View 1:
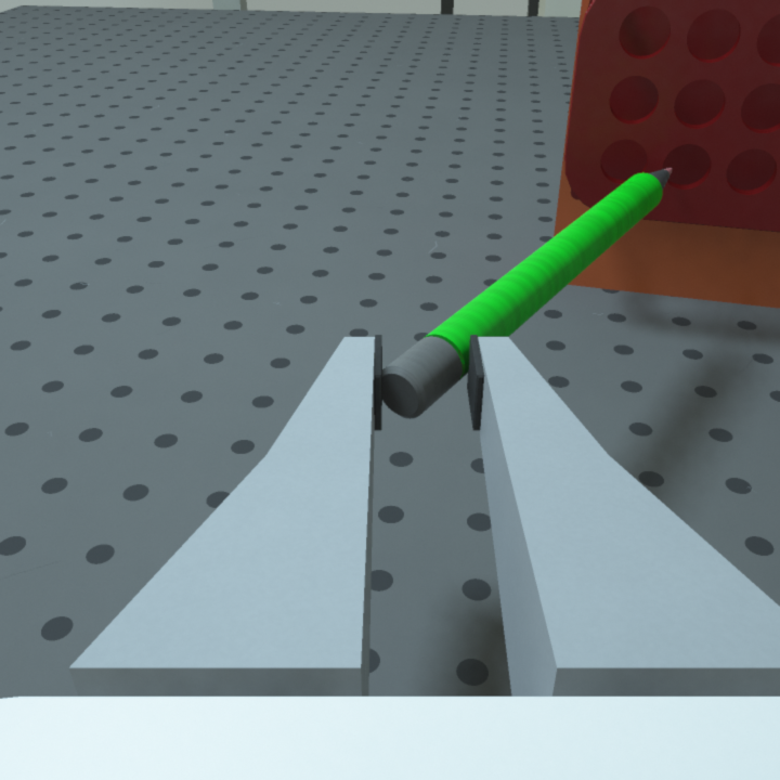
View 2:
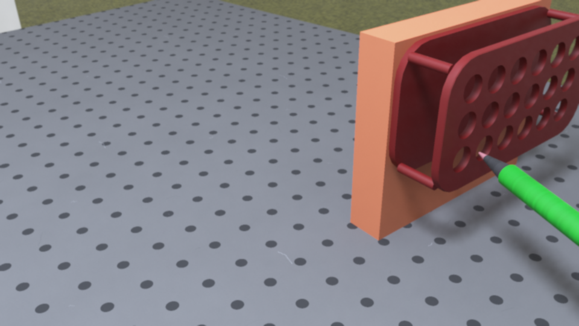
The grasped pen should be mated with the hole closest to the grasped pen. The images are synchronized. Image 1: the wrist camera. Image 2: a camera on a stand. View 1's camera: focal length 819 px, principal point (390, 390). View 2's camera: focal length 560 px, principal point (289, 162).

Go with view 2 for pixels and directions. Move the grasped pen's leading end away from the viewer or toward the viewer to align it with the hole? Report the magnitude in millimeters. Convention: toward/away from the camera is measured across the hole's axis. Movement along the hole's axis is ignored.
away, 3.2 mm
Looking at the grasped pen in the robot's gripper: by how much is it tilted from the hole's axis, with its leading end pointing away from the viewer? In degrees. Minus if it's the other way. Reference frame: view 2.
17
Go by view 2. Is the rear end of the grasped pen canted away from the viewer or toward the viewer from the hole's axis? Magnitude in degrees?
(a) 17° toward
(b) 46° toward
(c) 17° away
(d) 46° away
a
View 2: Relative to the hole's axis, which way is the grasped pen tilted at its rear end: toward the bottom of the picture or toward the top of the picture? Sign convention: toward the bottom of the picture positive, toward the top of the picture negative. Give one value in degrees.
10
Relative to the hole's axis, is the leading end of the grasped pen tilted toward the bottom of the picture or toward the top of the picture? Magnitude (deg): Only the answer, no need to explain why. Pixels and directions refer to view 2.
up, 10°
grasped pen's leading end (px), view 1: (670, 169)
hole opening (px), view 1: (686, 167)
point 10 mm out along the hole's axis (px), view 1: (688, 178)
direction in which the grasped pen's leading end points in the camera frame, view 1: [0.57, -0.46, 0.68]
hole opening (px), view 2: (484, 148)
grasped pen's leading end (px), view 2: (479, 152)
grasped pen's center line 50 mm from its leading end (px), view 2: (551, 207)
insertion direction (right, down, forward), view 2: [-0.62, -0.38, 0.69]
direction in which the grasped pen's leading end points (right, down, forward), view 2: [-0.31, -0.47, 0.83]
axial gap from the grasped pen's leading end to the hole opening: 0.3 mm
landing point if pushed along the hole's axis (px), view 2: (478, 152)
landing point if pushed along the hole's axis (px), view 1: (670, 169)
